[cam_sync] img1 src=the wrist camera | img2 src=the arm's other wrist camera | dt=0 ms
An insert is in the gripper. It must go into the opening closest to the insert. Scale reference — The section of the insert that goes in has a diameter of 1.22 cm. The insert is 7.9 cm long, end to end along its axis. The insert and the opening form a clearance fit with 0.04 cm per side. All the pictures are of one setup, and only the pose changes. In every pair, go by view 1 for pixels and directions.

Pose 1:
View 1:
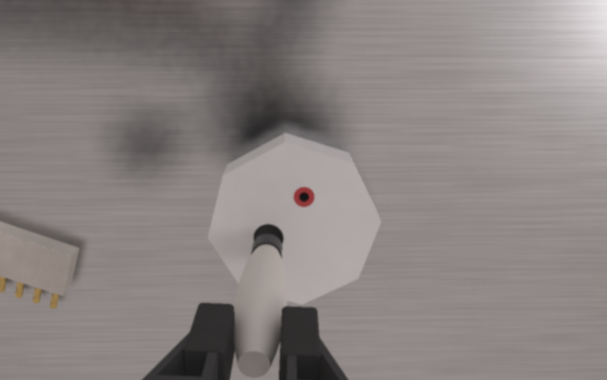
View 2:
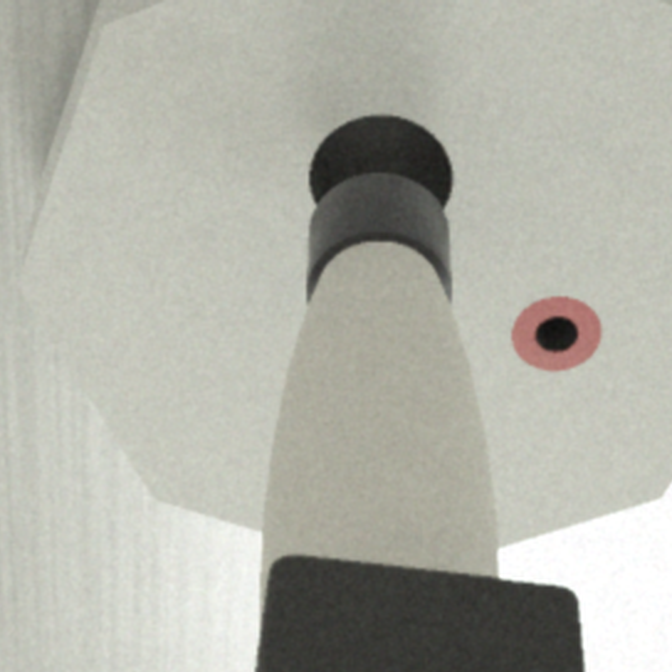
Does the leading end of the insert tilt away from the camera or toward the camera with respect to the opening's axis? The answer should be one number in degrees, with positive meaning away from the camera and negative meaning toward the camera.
0
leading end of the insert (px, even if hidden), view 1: (267, 246)
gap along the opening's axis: 8.5 mm

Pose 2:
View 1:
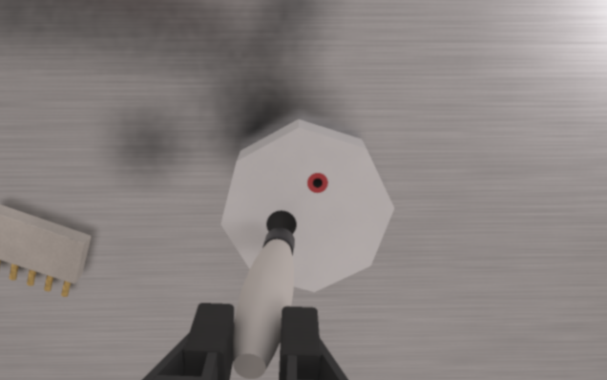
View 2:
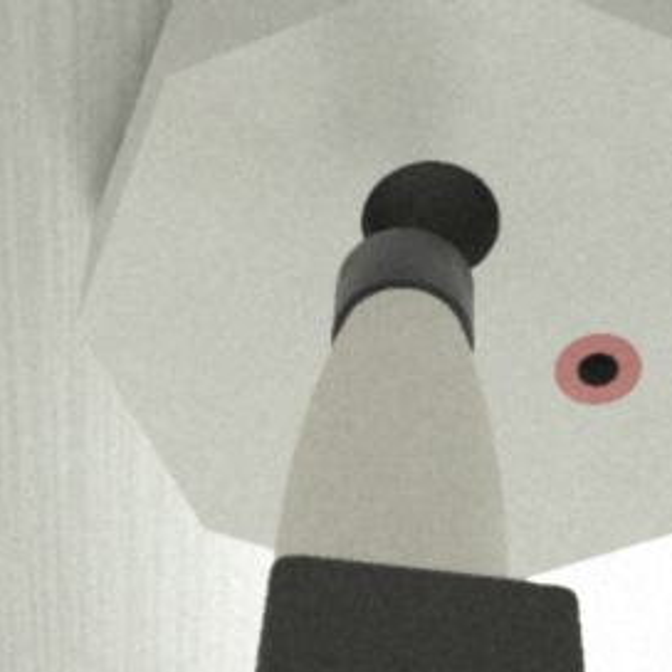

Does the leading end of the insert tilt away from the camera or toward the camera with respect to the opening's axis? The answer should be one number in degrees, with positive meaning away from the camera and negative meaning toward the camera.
-3
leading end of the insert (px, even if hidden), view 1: (280, 240)
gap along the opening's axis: 11.2 mm

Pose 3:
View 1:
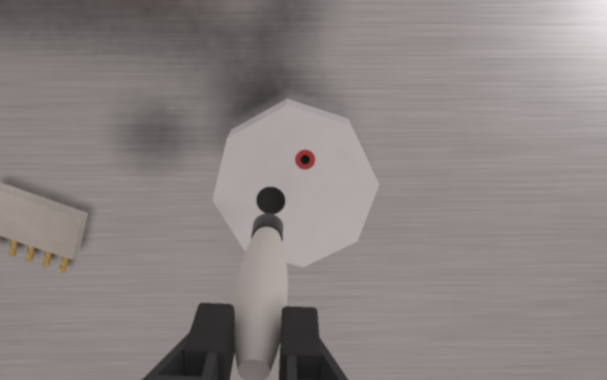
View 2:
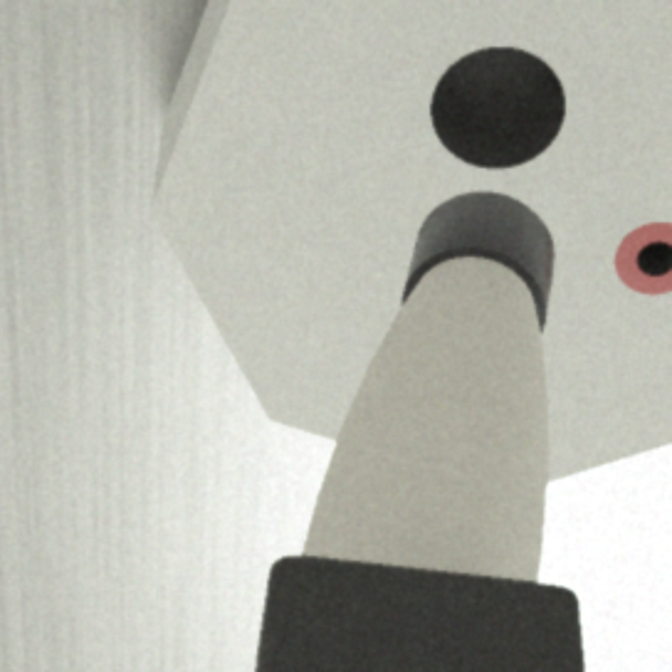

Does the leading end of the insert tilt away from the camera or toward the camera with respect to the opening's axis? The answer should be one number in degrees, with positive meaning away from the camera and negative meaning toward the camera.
-8
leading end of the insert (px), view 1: (268, 226)
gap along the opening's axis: 24.5 mm

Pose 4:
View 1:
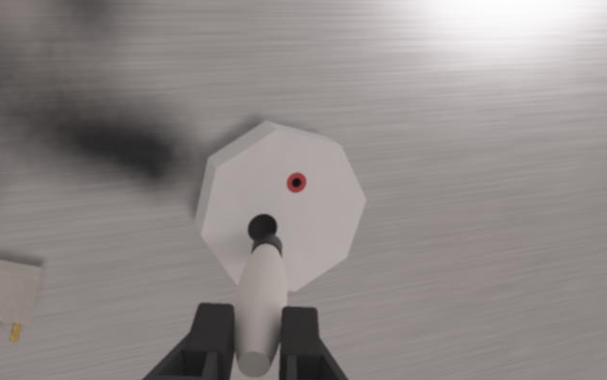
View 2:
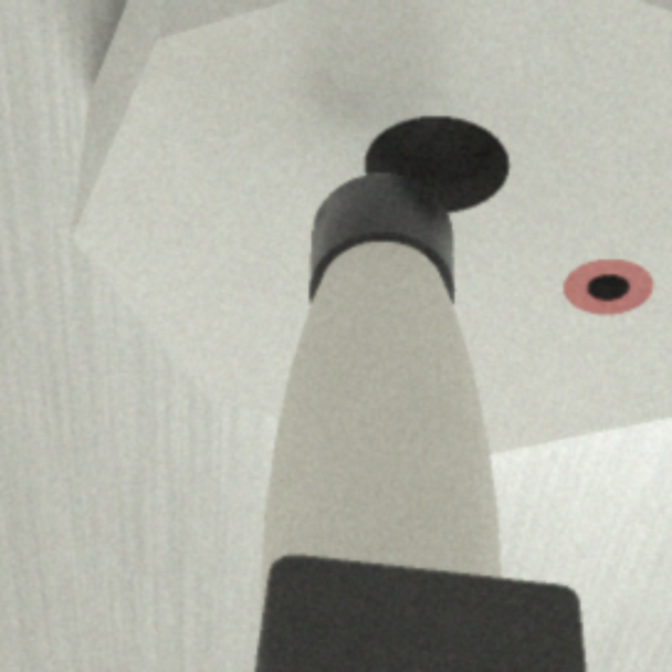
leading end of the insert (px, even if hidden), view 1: (267, 246)
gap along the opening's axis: 8.1 mm
